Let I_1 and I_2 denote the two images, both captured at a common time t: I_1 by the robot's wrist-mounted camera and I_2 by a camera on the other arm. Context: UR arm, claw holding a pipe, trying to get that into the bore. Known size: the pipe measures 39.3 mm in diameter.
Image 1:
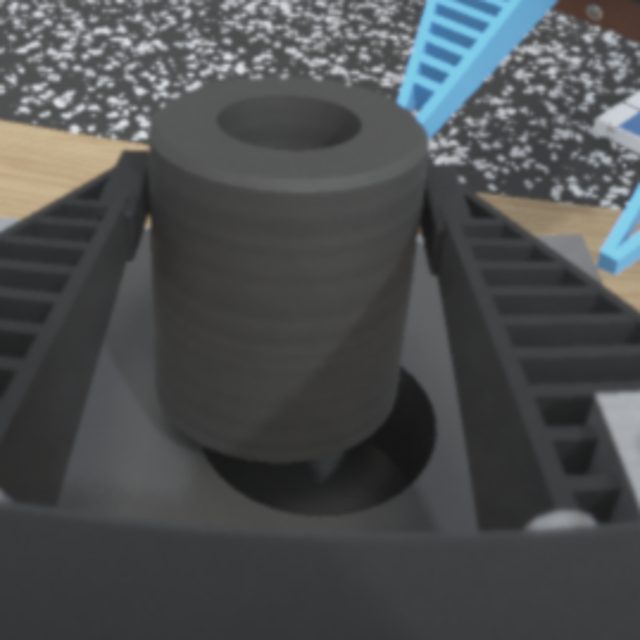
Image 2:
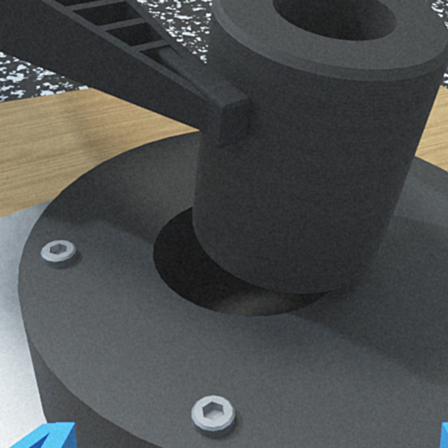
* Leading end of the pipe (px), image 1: [275, 379]
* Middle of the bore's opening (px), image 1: [317, 419]
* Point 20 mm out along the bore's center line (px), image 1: [326, 334]
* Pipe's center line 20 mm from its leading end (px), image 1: [281, 278]
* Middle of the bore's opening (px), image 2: [248, 249]
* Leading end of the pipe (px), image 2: [287, 222]
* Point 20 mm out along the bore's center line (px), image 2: [253, 167]
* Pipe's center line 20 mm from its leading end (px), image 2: [305, 143]
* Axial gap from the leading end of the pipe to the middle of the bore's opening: 6 mm
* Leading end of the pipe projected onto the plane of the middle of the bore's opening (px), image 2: [285, 245]
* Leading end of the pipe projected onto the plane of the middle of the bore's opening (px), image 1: [274, 403]
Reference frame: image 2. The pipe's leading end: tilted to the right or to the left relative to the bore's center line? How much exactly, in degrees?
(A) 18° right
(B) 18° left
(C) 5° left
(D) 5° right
C
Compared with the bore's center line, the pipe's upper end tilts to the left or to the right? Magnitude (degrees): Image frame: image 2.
Right, 5°
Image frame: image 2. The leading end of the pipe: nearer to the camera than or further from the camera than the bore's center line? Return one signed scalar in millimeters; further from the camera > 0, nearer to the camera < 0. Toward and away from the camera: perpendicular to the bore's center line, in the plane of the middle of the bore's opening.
+3
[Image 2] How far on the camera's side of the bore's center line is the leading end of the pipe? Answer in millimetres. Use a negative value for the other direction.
-3
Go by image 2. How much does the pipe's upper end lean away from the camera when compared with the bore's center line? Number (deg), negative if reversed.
-6
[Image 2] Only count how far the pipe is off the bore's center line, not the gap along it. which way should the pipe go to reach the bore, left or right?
left
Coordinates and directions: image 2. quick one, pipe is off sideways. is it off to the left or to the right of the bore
to the right
